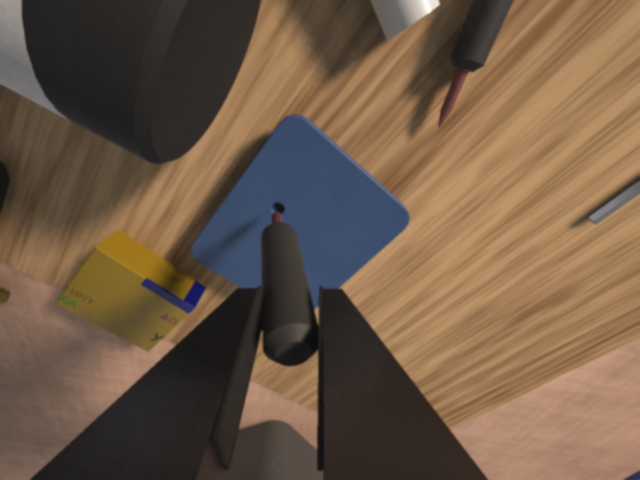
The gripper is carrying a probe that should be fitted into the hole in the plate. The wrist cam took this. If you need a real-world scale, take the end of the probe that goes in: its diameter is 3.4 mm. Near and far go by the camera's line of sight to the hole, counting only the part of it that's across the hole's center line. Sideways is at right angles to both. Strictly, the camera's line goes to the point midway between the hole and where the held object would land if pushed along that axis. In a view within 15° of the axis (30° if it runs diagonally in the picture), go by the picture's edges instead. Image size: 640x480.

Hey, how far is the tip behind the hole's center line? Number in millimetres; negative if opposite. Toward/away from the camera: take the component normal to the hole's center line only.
-1

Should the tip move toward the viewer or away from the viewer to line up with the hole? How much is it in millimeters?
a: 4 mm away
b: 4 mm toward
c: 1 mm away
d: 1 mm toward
c
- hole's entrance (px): (278, 208)
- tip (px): (275, 210)
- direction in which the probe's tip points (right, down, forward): [-0.18, -0.50, 0.85]
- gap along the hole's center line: 5 mm
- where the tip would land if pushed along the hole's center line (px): (277, 205)
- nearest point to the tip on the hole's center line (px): (276, 214)
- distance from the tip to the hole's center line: 1 mm
